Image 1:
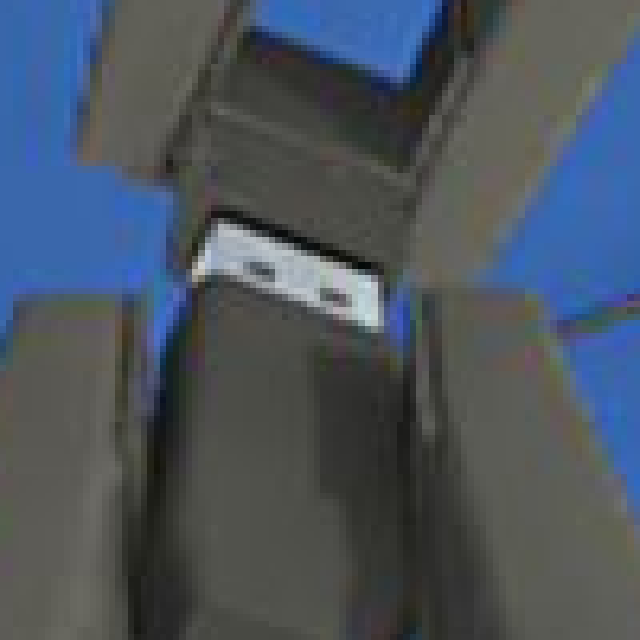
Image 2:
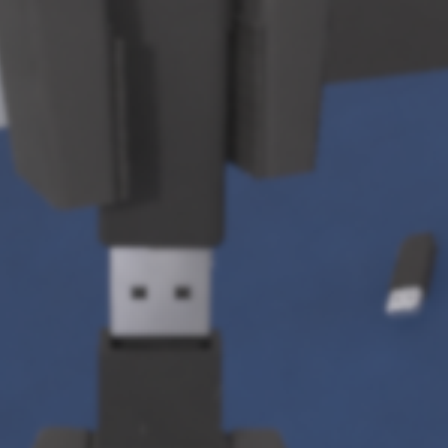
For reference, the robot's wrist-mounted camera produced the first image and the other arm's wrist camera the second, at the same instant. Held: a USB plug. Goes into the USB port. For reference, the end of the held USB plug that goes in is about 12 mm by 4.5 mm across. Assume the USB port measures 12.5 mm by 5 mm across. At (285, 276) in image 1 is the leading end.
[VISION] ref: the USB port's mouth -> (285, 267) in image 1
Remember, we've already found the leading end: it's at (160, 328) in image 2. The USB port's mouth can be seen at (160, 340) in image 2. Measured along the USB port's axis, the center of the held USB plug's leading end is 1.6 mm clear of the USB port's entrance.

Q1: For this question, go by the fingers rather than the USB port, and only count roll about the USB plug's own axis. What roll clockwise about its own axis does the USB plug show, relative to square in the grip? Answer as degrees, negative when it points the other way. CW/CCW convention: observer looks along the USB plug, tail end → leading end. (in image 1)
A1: 23
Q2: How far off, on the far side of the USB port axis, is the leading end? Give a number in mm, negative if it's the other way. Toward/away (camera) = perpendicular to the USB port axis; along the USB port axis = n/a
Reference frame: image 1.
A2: -0.1
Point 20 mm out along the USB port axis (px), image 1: (280, 403)
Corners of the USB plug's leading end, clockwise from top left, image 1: (216, 217), (380, 278), (354, 334), (191, 273)
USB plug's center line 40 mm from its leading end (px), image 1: (275, 582)
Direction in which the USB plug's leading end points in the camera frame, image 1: [0.00, -0.33, 0.95]
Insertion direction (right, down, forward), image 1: [0.00, -0.33, 0.94]
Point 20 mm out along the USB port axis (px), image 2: (161, 185)
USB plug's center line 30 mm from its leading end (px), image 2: (162, 90)
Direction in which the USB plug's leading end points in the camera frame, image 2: [-0.01, 0.94, 0.33]
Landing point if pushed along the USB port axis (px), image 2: (160, 341)
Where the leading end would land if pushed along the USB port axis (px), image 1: (286, 265)
